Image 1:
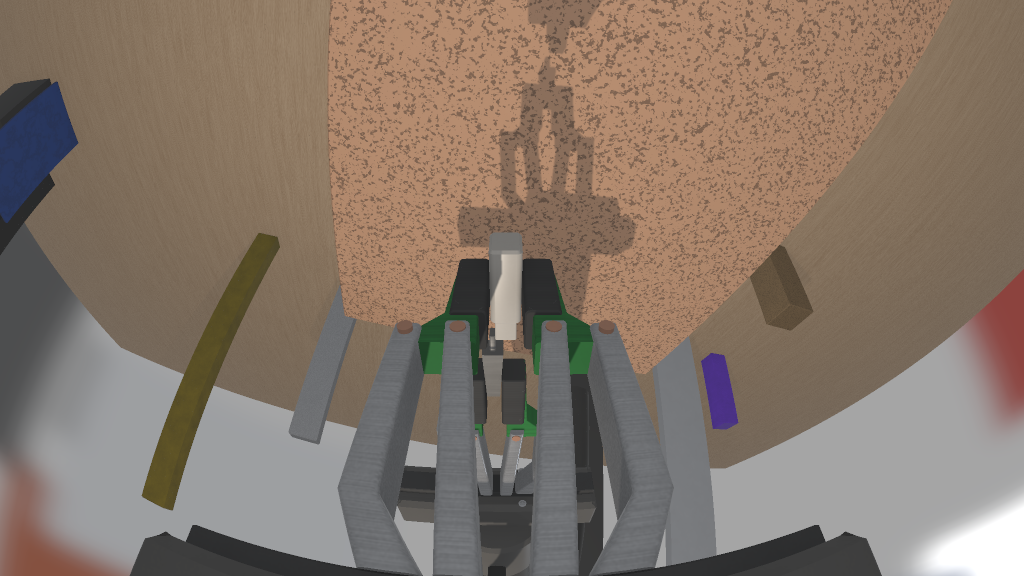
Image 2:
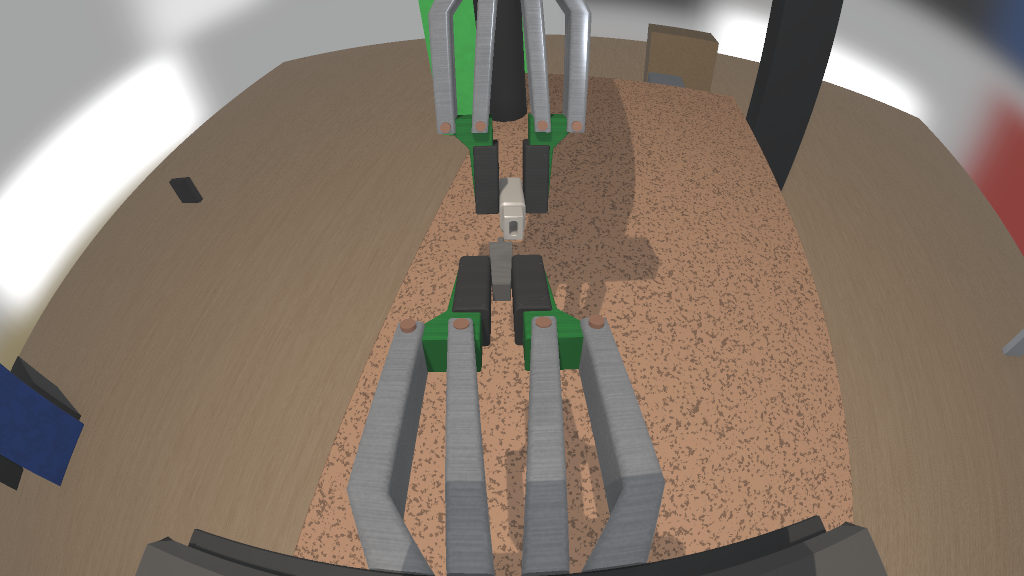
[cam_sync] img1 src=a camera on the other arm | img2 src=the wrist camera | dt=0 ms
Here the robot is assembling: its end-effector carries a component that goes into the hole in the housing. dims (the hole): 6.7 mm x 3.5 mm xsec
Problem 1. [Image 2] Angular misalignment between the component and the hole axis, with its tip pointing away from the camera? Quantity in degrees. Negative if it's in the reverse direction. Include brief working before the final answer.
If it were straight, the component would be seen about 31° from end-on
It's seen about 27° from end-on
Its tail end leans 31 - 27 = 4° toward the camera, so its tip points away from the camera
=> 4
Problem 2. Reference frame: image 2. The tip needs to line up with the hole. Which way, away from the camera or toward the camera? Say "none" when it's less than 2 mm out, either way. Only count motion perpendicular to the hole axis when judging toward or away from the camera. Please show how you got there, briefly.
Image 2: tip at [500, 243], hole at [513, 228]
Image 1: tip at [492, 332], hole at [505, 330]
Let g be the gap along the axis, d the offset away from image 2's camera, and s the offset to the right in image 2
s ≈ -5.8 mm
In image 2 it looks 5.7 mm out along the axis: 0.48 g + 0.88 d + 0.03 s = 5.7
In image 1 it looks 0.6 mm out along the axis: 0.73 g - 0.68 d + 0.03 s = 0.6
Solving: g = 4.8 mm, d = 4.0 mm
=> Toward
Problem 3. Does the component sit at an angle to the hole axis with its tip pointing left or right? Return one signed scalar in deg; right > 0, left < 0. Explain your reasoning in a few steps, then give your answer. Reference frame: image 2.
Tip at [500, 243]
30 mm back along its center line: [501, 281]
If it were straight, that would be at [501, 285]
The difference has a component of 0.1 px left
At about 2.79 px/mm, that's 0.1 / 2.79 = 0.0 mm
Its tail end leans asin(0.0 / 30) = 0° that way
=> 0
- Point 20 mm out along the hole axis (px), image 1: [505, 363]
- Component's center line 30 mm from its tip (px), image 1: [493, 380]
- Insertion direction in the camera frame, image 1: [0.00, -0.80, -0.59]
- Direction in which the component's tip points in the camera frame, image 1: [0.00, -0.84, -0.54]
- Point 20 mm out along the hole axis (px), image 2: [515, 253]
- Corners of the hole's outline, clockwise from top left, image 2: [509, 221], [517, 221], [517, 235], [509, 235]
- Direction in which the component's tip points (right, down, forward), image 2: [-0.02, -0.55, 0.84]
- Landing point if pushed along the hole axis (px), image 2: [500, 237]
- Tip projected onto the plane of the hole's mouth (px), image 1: [492, 323]
